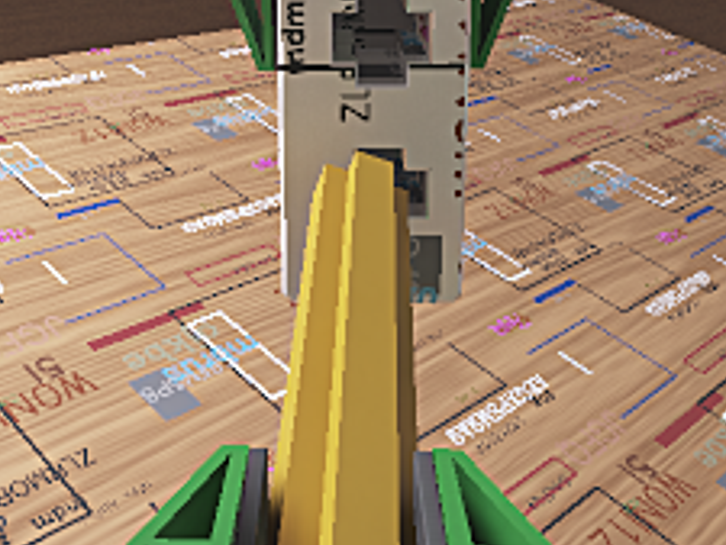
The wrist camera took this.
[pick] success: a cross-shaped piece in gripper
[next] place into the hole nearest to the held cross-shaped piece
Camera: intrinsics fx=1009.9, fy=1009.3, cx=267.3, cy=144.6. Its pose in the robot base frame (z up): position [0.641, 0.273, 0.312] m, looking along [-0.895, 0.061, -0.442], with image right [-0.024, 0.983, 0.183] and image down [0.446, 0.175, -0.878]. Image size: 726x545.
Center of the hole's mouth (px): (380, 194)
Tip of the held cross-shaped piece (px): (360, 191)
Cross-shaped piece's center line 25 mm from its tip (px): (356, 261)
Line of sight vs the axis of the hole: 18.6°
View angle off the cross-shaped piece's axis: 27.2°
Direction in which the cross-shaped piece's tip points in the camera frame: [0.11, -0.42, 0.90]
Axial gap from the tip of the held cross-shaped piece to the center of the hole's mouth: 7.0 mm
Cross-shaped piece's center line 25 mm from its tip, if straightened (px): (363, 239)
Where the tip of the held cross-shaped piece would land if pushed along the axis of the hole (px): (359, 179)
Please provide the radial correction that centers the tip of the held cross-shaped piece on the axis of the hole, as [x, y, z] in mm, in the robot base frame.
[0.7, 4.5, -2.0]
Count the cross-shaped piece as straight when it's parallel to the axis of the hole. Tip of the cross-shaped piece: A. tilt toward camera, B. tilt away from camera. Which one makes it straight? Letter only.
B
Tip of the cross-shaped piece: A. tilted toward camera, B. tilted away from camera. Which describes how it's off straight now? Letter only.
A
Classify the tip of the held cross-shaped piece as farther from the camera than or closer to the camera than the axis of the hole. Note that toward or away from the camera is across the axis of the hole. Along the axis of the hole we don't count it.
Closer
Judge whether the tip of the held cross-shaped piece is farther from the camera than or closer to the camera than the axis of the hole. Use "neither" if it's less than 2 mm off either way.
Closer
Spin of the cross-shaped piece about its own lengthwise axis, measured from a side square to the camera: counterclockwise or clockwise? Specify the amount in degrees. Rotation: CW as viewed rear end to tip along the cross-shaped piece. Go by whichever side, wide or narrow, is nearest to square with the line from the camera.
17.6° clockwise
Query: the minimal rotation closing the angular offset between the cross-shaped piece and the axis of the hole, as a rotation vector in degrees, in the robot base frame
[-1, -9, 0]
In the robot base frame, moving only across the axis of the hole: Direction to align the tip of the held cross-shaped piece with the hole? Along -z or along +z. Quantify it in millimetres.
2.0 mm -z
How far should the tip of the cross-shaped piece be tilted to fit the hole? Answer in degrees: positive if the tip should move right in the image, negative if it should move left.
-3.3°
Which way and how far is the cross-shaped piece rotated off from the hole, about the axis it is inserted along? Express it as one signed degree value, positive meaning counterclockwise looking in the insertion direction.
-20.1°
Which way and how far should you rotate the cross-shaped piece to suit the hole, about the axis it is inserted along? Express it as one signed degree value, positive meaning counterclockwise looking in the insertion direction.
+20.1°
